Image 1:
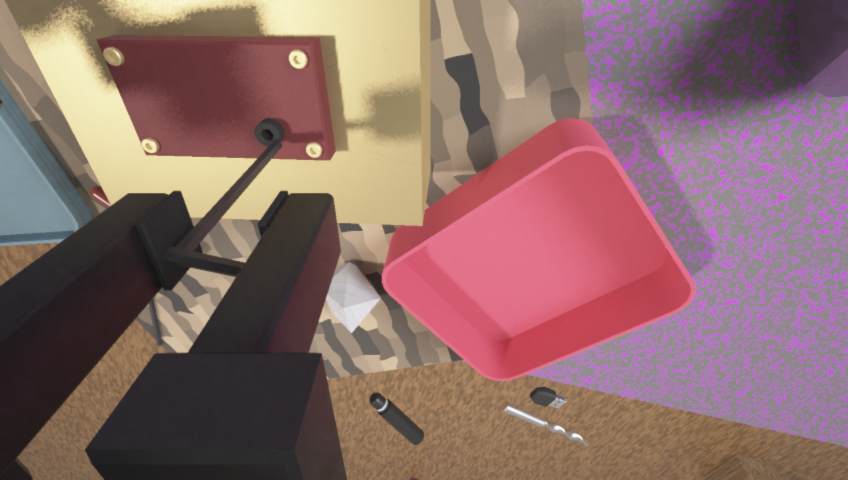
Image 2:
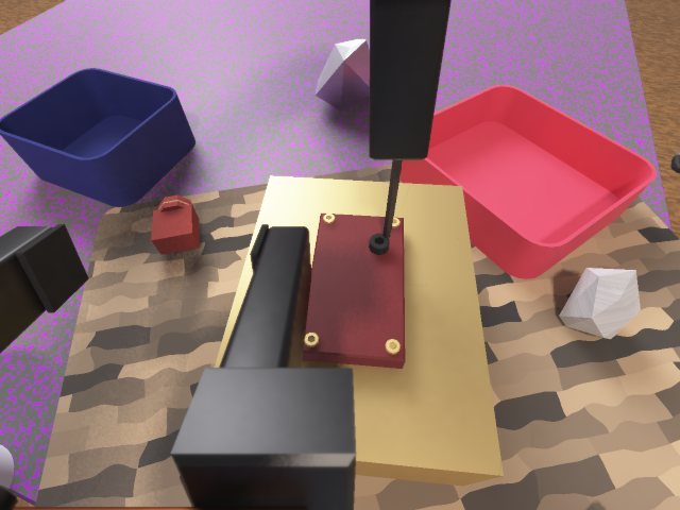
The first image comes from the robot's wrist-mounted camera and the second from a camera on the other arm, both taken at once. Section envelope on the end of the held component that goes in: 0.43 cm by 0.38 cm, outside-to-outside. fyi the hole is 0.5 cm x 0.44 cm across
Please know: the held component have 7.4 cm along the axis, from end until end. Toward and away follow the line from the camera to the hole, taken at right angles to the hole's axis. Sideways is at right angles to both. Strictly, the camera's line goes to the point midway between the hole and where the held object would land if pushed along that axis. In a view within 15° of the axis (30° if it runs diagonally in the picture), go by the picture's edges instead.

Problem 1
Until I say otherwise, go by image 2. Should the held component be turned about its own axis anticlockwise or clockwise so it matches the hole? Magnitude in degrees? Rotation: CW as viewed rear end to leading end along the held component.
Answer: anticlockwise, 14.0 deg
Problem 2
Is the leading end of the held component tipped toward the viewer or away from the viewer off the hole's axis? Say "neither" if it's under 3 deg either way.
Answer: neither
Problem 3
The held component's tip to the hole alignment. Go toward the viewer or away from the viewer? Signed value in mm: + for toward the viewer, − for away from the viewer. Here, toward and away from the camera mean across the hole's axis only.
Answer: 4
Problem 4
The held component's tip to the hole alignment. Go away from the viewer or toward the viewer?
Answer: toward
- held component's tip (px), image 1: (277, 144)
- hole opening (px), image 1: (266, 135)
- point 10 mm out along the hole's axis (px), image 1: (256, 145)
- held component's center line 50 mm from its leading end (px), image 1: (218, 210)
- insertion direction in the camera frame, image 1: [0.07, -0.57, 0.82]
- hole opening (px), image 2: (379, 240)
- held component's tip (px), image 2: (386, 235)
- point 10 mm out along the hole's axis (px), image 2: (381, 227)
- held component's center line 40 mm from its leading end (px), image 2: (395, 173)
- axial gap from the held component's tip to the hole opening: 0 mm
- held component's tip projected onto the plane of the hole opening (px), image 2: (386, 235)
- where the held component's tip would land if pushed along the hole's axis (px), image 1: (277, 144)
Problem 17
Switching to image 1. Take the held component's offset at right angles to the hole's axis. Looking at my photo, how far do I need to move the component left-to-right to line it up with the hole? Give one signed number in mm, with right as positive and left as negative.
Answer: -5 mm
